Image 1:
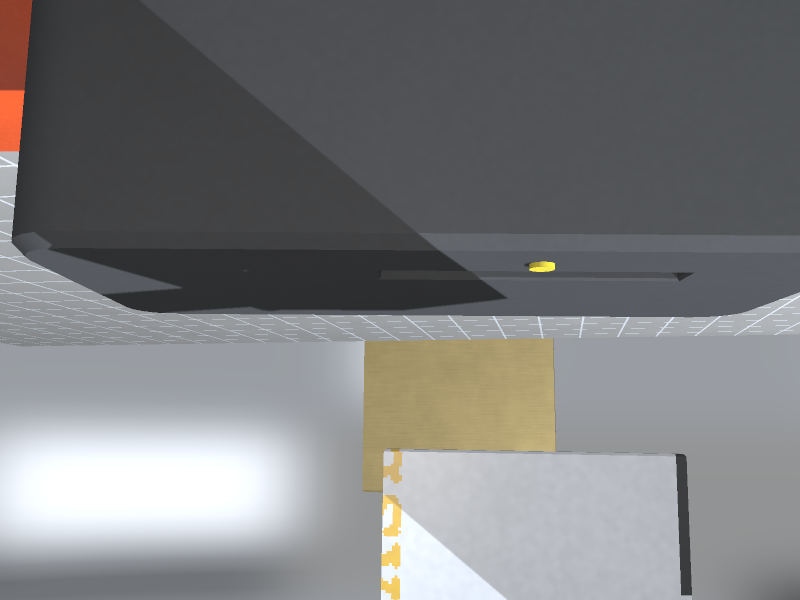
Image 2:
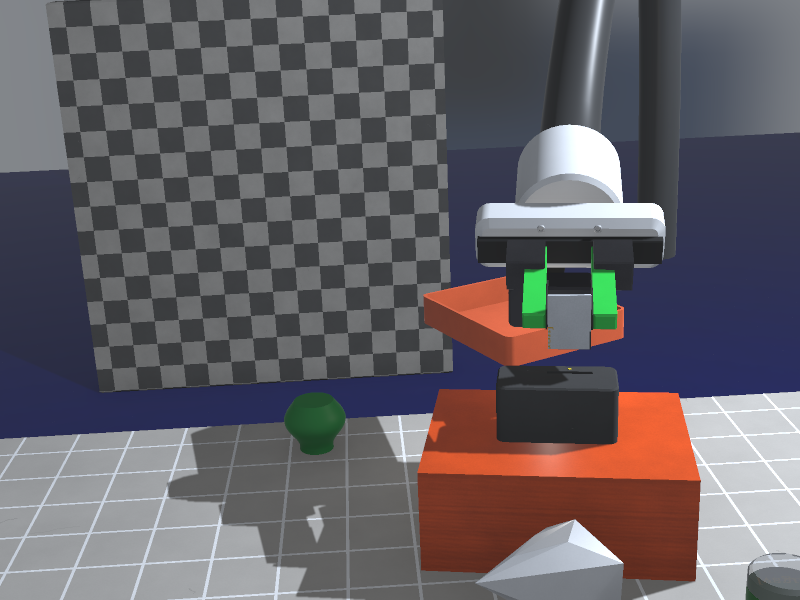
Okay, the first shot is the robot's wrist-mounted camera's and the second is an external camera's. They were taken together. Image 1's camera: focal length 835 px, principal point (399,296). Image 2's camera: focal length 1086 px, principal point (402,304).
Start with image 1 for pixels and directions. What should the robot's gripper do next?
It's lined up and straight, so push it straight in.
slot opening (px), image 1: (532,276)
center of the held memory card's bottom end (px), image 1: (532,451)
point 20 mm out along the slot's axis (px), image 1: (537,522)
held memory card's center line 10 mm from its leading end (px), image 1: (534,580)
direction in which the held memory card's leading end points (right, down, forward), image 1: [0.02, -0.99, 0.17]
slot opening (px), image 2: (569,372)
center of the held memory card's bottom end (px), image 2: (569,348)
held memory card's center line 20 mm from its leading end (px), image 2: (569,315)
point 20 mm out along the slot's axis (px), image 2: (569,339)
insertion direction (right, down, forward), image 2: [0.04, 0.95, 0.32]
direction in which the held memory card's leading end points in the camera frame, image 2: [0.05, 0.95, 0.32]
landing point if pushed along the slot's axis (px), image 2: (569,372)
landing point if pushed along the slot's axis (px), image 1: (529,275)

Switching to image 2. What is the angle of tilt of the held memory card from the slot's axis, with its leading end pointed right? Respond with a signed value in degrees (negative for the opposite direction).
1

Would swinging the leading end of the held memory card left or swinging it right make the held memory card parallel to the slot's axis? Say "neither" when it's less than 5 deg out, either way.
neither
